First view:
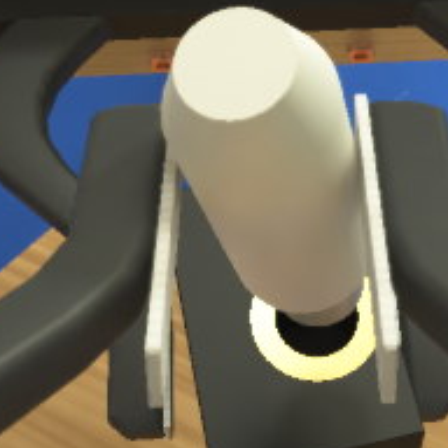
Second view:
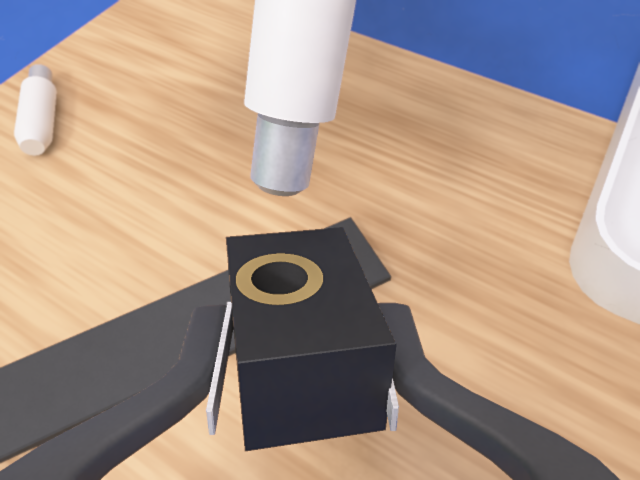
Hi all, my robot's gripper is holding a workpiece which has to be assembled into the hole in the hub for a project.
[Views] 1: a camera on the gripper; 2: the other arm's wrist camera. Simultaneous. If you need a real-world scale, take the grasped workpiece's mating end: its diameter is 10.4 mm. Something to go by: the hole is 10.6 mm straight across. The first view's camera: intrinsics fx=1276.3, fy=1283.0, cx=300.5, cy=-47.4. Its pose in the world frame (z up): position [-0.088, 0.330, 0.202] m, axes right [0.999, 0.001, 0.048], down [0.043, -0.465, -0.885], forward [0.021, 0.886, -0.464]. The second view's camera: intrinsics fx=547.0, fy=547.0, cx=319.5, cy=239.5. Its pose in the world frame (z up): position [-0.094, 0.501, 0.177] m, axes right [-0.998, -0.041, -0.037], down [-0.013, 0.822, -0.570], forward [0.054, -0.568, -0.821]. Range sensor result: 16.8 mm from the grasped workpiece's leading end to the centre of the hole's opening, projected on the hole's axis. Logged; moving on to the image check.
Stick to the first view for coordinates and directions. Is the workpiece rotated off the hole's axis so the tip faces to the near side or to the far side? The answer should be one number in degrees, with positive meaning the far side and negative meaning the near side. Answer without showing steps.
+6

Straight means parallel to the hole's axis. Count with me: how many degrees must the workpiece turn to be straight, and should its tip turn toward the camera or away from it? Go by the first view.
6 degrees, toward the camera.

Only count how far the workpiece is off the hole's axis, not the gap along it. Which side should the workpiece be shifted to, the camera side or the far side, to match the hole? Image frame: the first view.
The far side, 3.4 mm.

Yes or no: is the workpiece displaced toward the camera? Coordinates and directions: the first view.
Yes

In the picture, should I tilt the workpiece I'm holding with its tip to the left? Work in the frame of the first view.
Yes

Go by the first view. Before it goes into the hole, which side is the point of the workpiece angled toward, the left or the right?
It's angled toward the right.
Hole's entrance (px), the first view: [316, 315]
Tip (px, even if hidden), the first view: [320, 284]
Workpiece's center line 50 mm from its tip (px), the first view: [242, 82]
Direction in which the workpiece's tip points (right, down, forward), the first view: [0.14, 0.53, 0.83]
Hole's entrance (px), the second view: [279, 277]
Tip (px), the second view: [278, 188]
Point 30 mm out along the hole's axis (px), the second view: [276, 122]
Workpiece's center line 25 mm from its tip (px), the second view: [300, 39]
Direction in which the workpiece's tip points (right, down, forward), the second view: [-0.17, 0.89, 0.43]
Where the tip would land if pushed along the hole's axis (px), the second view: [280, 267]
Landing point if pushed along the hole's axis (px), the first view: [318, 342]

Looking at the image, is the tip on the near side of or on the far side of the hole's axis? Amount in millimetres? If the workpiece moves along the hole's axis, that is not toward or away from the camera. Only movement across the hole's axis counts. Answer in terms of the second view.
Far side, 3.4 mm

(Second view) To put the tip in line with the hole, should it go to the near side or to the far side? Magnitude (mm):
Near side, 3.4 mm
